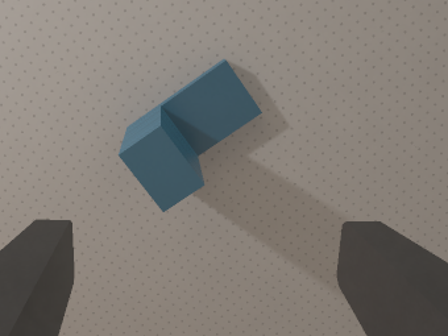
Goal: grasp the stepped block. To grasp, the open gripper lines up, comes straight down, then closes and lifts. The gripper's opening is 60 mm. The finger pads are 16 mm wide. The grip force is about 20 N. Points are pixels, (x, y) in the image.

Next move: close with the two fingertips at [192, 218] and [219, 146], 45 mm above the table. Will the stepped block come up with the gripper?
No
